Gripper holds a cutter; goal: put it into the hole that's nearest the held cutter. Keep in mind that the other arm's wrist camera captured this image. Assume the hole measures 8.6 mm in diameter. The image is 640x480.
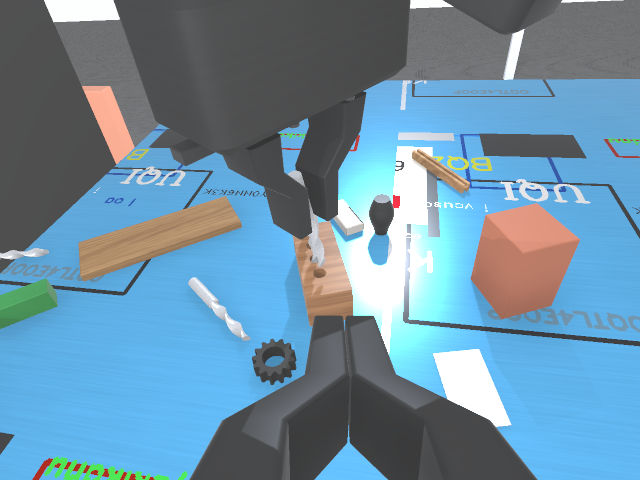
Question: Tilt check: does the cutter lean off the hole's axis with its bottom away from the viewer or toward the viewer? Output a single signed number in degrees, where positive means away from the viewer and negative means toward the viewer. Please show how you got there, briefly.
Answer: Bottom at x=322, y=262
50 mm back along its center line: x=304, y=206
If it were straight, that would be at x=315, y=198
The difference has a component of 5.9 px toward the viewer
At about 1.02 px/mm, that's 5.9 / 1.02 = 5.8 mm
Its upper end leans asin(5.8 / 50) = 7° that way, so its bottom points away from the viewer
=> 7
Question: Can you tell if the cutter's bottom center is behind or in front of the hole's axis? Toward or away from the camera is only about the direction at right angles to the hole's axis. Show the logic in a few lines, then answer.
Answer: Bottom at x=322, y=262, hole at x=319, y=273
Gap along the axis ≈ 11.0 mm
Pushed straight in, it lands at x=323, y=274
Its miss has a component of 1.9 px toward the viewer
Scale that way ≈ 1.07 px/mm
Offset = 1.9 / 1.07 = 1.8 mm
=> In front
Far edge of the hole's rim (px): x=319, y=268
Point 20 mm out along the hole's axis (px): x=317, y=250
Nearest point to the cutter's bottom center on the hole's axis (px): x=318, y=261
